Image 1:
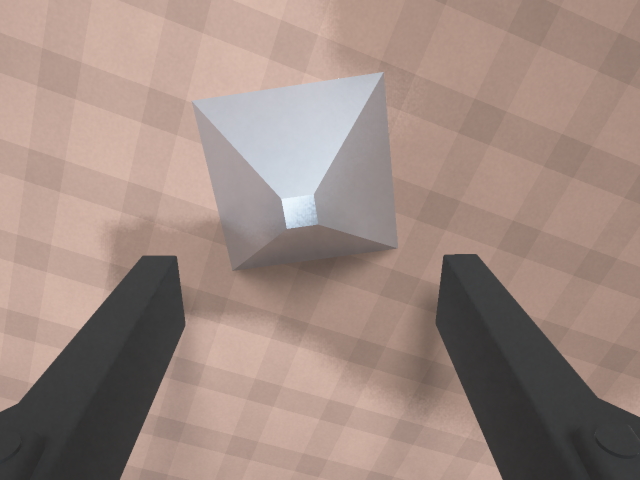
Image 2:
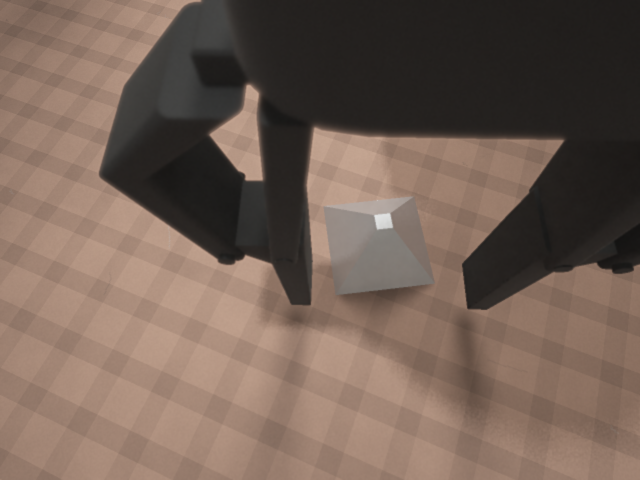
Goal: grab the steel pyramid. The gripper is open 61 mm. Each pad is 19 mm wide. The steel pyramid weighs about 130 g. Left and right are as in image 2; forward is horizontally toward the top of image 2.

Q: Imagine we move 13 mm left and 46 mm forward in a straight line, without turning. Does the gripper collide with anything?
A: No.
